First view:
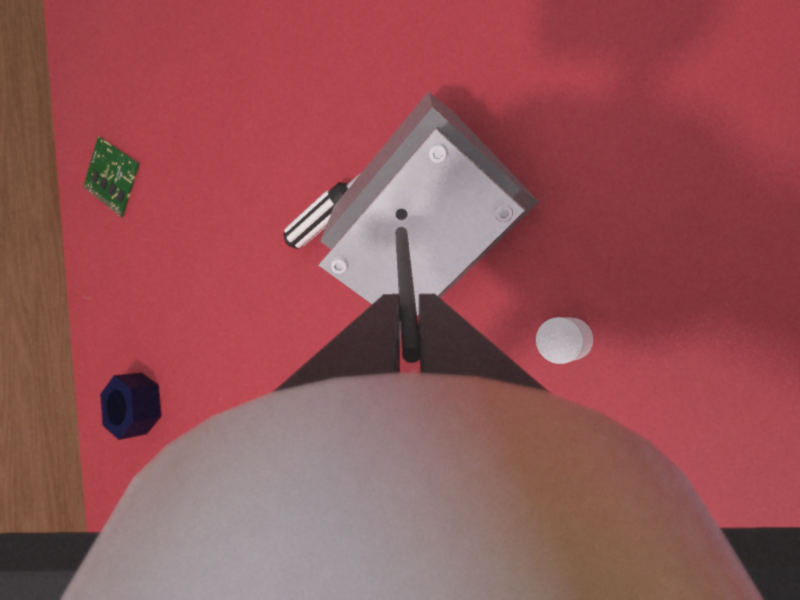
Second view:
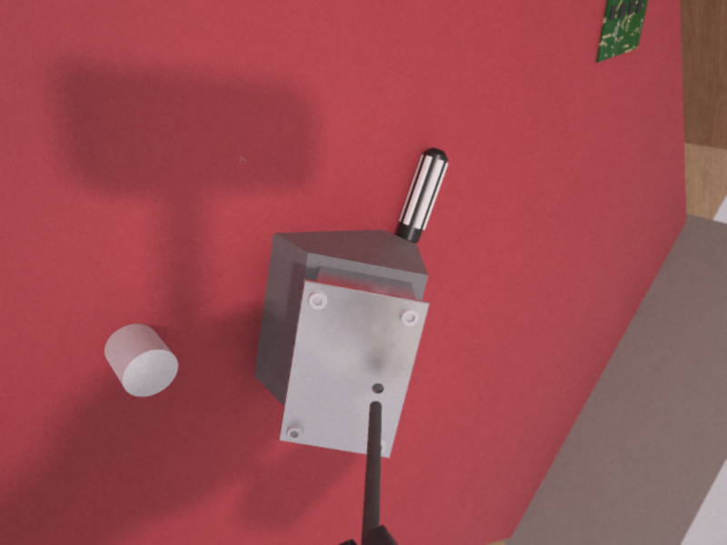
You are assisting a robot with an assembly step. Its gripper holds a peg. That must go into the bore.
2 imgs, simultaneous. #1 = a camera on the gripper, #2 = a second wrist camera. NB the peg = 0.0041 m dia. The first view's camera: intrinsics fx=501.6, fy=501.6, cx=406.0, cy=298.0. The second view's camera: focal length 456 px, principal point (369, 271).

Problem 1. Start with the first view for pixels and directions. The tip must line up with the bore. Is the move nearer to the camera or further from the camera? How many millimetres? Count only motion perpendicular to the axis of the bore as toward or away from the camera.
1.8 mm nearer

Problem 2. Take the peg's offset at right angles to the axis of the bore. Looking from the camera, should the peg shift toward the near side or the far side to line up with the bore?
Near side

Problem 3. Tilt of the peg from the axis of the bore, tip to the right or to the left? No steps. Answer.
left

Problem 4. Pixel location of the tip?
(401, 232)

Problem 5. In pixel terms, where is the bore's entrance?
(401, 214)

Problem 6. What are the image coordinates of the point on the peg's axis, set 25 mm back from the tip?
(404, 264)

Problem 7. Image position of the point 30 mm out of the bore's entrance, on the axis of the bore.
(400, 248)

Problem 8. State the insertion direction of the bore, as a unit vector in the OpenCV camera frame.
[0.00, -0.49, 0.87]

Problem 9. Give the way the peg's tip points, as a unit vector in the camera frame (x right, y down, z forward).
[-0.04, -0.49, 0.87]

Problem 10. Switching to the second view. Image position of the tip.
(375, 405)

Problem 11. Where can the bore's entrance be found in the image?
(377, 388)

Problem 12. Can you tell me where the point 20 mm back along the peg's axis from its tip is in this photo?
(374, 448)

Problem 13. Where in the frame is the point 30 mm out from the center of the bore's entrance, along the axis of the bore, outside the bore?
(379, 445)

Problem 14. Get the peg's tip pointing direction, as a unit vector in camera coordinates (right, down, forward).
[0.04, -0.34, 0.94]

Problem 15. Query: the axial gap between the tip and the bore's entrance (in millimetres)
12.4

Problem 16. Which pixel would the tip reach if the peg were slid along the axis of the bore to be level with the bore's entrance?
(375, 384)

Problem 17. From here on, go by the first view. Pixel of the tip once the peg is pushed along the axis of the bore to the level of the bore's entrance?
(401, 219)
